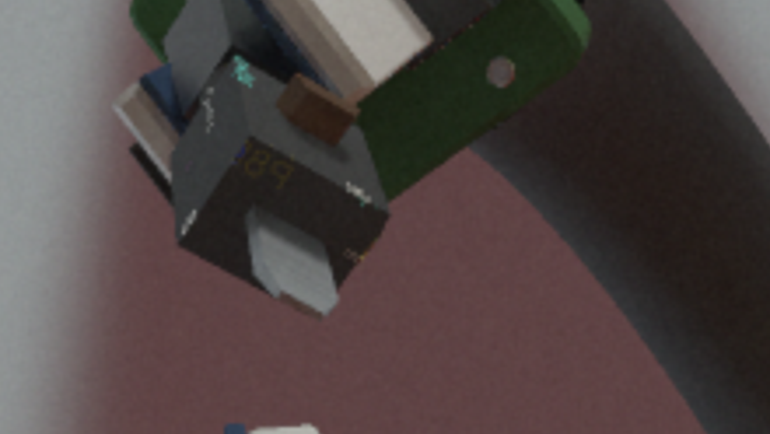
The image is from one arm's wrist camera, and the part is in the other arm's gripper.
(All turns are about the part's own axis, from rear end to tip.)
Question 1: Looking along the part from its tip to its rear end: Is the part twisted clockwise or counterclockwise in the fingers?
counterclockwise
